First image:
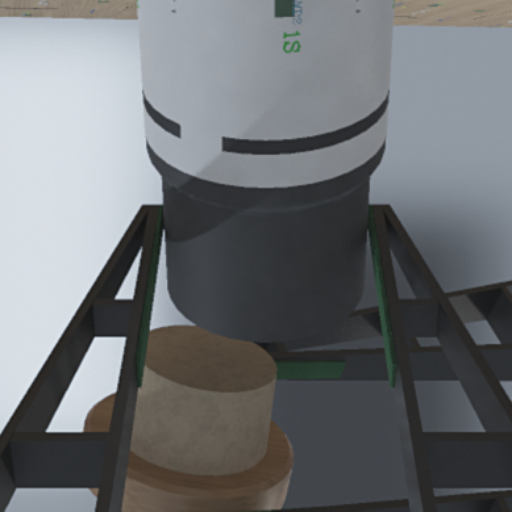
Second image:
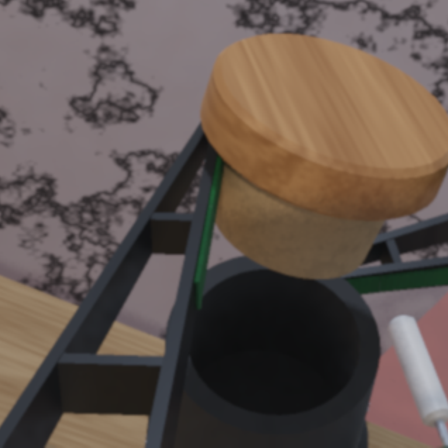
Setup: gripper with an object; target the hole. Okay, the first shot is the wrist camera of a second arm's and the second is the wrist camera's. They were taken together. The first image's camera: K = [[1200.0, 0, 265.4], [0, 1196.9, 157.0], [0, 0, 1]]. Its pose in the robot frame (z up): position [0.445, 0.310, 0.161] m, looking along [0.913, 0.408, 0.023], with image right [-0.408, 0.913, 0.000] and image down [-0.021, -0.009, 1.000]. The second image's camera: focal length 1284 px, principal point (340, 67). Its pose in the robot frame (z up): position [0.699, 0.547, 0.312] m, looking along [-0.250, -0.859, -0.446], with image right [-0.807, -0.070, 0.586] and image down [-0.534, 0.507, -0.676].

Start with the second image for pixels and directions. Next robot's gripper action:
Swing the object's tail end 10° to the left and 16° nearer to the camera, pivoting on its leading end. Move the object 11.1 mm nearer to the camera. Then slide it straight in.
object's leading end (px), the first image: (206, 357)
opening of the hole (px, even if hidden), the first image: (265, 278)
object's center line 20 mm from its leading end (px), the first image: (186, 455)
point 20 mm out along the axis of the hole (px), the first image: (265, 367)
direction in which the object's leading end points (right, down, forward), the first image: [0.20, -0.94, -0.27]
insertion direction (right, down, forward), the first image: [0.00, -0.86, -0.51]
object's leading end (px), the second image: (290, 226)
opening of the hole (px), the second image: (274, 338)
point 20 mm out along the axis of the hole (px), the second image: (287, 259)
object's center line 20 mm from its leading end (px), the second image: (330, 121)
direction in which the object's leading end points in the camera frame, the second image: [-0.32, 0.84, 0.43]
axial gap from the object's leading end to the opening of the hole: 14.4 mm
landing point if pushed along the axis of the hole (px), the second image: (281, 282)
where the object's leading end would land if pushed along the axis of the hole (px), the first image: (204, 291)
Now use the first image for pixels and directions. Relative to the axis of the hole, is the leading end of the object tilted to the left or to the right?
right
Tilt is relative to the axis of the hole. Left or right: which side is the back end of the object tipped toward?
Left
